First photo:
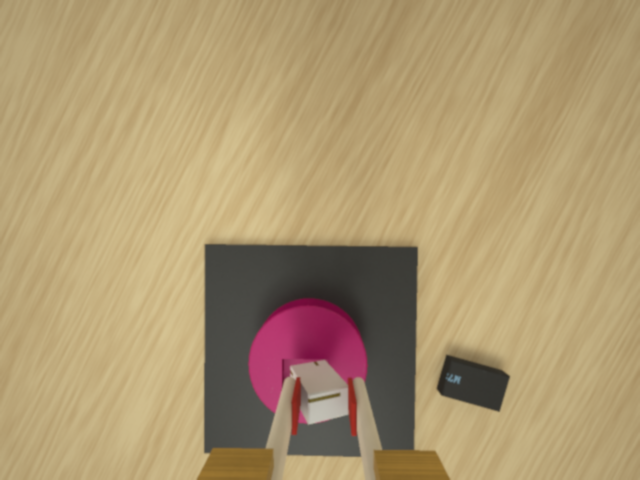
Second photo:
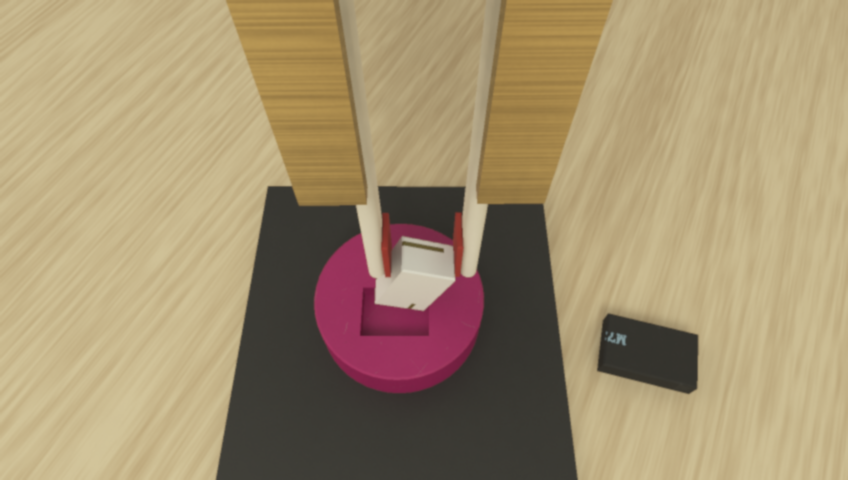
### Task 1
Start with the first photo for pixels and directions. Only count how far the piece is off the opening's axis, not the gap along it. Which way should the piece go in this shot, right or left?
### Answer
It should go left.
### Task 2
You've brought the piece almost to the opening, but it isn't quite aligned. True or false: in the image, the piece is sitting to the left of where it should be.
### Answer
False
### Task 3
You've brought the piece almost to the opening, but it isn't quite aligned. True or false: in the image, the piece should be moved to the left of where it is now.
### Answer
True
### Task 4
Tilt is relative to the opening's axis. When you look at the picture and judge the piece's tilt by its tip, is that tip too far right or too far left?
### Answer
The tip is too far left.
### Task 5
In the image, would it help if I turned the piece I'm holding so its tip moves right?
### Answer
Yes
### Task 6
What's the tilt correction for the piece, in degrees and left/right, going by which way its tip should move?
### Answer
22° right
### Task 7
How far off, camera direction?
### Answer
4.4 mm too close to the camera.
